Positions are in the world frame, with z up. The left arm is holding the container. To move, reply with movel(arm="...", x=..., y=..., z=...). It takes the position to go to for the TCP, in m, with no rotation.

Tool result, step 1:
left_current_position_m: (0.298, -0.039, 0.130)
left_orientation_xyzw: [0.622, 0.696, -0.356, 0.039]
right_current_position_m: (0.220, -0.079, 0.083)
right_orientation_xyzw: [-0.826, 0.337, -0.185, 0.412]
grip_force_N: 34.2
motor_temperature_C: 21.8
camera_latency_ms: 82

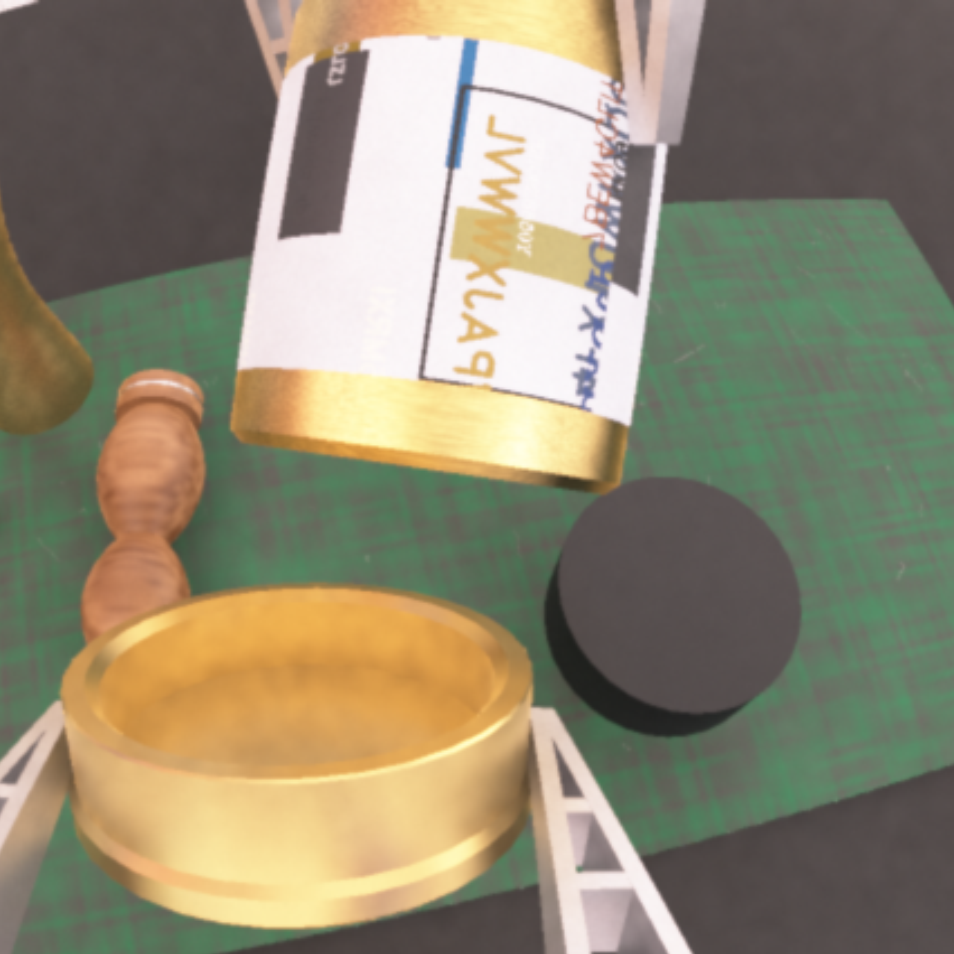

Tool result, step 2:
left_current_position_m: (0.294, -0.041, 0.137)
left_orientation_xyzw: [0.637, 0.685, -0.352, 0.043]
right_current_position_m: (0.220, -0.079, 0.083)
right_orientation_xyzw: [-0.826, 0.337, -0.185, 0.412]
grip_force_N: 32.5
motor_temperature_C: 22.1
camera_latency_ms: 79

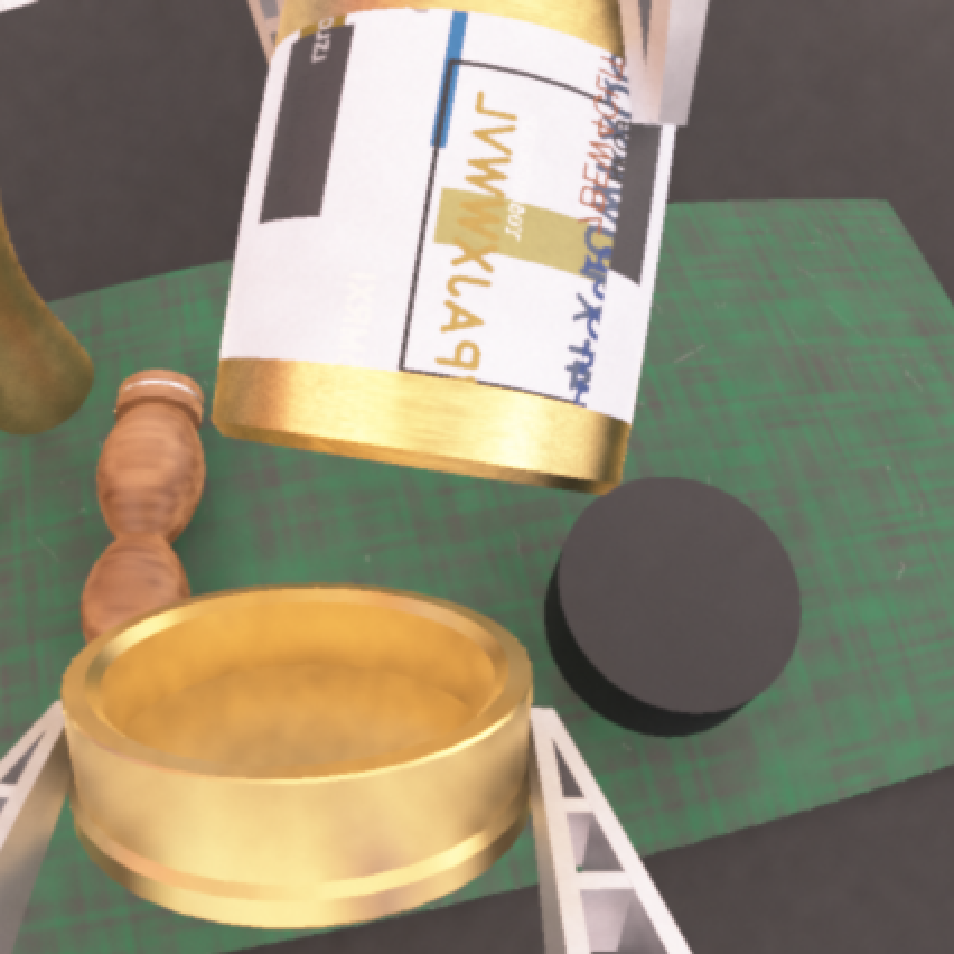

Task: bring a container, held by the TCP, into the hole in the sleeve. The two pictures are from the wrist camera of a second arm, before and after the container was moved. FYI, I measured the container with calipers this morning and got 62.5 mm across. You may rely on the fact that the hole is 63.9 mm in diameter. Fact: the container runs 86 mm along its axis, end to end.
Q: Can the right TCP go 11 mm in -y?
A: movel(arm="right", x=0.220, y=-0.090, z=0.083)
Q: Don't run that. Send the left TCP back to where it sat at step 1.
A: movel(arm="left", x=0.298, y=-0.039, z=0.130)
